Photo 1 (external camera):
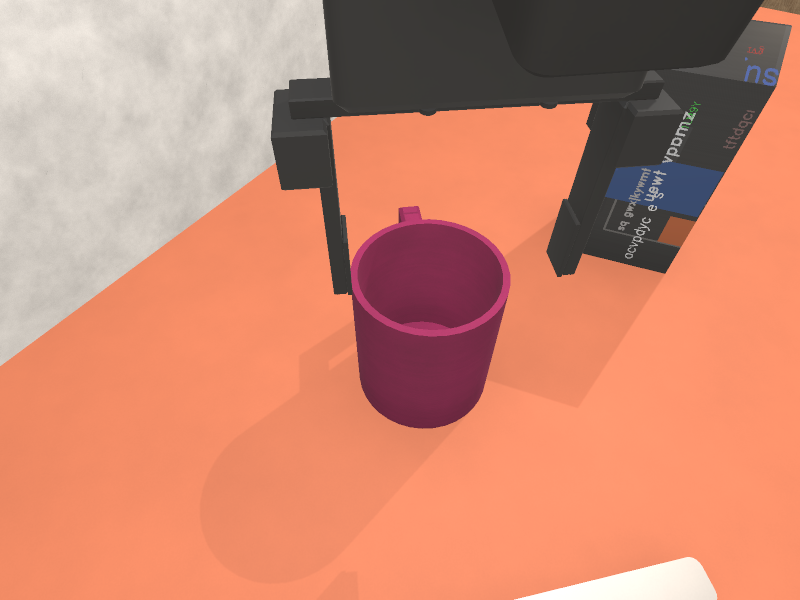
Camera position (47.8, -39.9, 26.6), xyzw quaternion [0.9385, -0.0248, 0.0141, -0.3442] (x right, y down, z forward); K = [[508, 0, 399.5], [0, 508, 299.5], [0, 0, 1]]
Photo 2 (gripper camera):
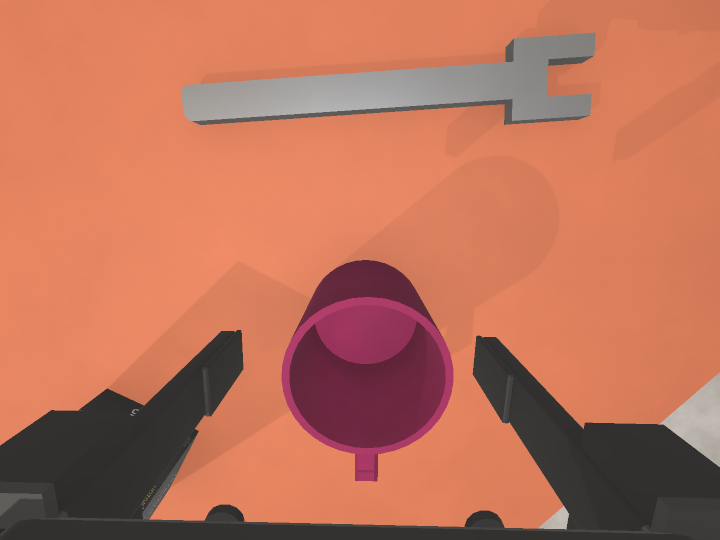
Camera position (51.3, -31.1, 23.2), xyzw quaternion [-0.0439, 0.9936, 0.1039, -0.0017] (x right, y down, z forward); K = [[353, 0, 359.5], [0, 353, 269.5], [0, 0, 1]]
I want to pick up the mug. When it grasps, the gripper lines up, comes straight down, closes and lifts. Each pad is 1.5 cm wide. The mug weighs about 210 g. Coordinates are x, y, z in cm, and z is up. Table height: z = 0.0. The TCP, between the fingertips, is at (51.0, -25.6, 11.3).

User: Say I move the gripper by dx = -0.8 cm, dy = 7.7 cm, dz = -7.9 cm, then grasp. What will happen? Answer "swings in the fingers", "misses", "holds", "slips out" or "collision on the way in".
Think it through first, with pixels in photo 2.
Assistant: Open fingertips: (294, 410) and (428, 413)
Their height above the table: 3.4 cm
Way in: clear.
The fingers overlap it by 4.2 cm from their tips.
Width at the pads: 1.1 cm
Once gripped, the pads press on it head-on.
Weight: about 210 g
Center of mass: (366, 345), 4.9 cm horizontally from the middle of where it's gripped
The pads can hold that.
Answer: holds
